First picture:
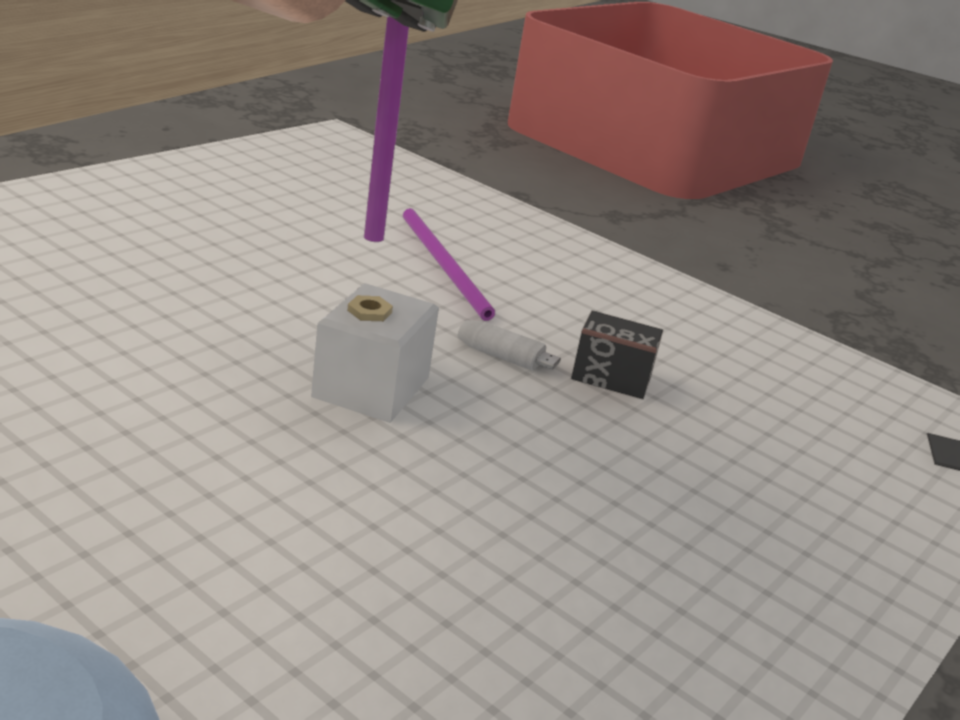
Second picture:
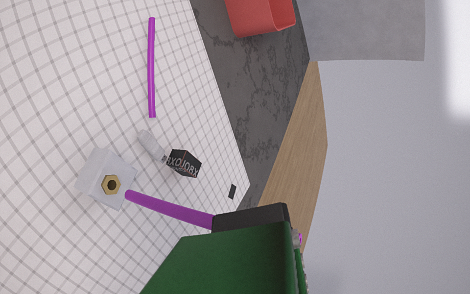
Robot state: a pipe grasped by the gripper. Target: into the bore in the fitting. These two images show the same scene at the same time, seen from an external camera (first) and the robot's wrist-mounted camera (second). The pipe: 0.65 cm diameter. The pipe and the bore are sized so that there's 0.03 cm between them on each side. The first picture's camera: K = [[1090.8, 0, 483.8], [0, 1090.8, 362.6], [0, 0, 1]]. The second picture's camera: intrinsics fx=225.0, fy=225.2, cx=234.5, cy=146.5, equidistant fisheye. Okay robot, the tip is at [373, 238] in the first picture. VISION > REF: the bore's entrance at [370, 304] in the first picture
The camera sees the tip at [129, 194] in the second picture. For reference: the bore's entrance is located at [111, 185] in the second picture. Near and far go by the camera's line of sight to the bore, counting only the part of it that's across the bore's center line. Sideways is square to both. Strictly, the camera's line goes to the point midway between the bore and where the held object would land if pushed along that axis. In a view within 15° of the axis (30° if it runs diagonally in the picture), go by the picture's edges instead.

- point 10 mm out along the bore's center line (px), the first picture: [373, 277]
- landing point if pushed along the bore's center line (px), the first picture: [366, 306]
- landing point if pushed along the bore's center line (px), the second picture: [109, 187]
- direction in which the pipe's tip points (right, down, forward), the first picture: [-0.15, 0.86, 0.49]
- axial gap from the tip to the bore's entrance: 24.3 mm
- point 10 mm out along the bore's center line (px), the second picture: [119, 187]
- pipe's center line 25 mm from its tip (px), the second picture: [155, 204]

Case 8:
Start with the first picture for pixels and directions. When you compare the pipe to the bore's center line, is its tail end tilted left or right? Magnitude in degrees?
0.0°

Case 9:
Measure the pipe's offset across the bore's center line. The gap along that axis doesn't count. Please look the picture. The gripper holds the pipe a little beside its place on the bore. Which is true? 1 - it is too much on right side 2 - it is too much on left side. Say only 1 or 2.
2

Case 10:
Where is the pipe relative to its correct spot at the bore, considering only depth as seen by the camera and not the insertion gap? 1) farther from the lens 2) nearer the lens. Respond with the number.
2

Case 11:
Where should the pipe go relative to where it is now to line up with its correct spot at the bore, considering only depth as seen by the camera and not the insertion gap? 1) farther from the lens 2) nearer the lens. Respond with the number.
1
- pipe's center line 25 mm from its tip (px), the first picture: [382, 162]
